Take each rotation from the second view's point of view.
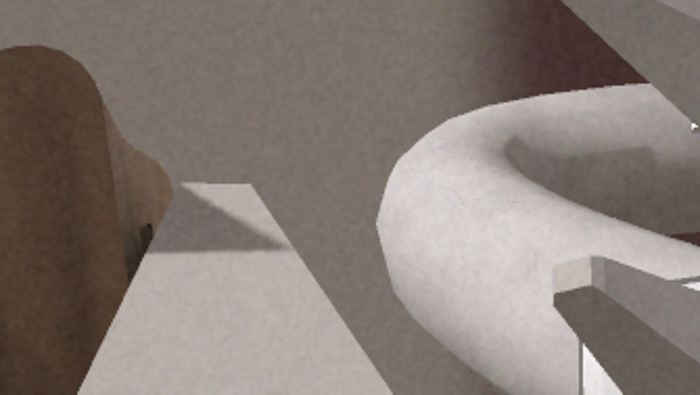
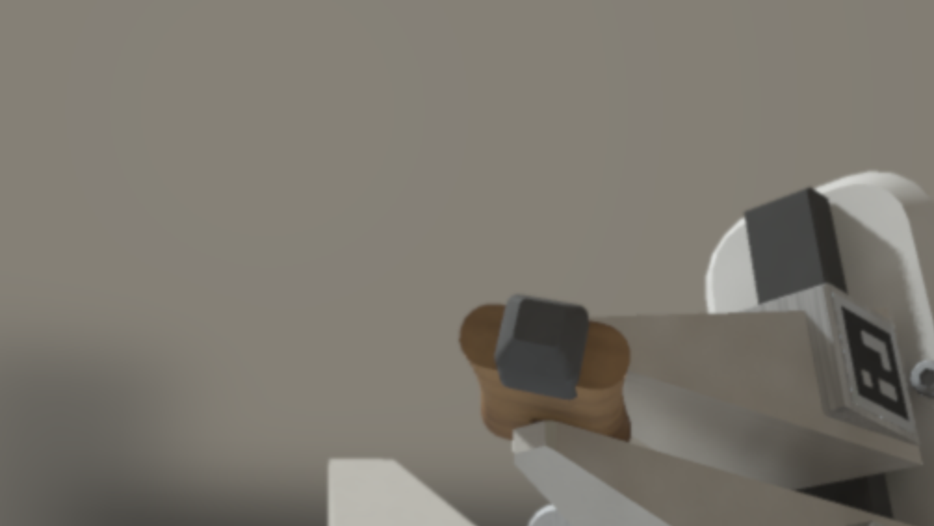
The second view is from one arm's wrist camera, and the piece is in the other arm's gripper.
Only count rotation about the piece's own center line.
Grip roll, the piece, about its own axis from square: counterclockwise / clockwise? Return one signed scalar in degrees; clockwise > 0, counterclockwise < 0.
13
